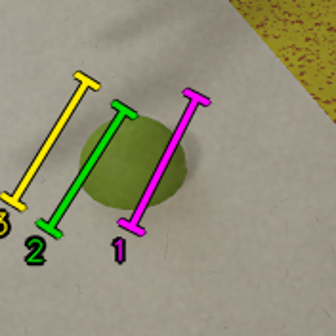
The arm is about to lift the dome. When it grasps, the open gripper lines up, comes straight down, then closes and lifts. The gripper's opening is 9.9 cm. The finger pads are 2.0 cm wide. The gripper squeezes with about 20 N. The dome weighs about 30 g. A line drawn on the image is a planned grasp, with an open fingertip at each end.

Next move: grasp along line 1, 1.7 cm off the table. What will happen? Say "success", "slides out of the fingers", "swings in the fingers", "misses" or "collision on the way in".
slides out of the fingers
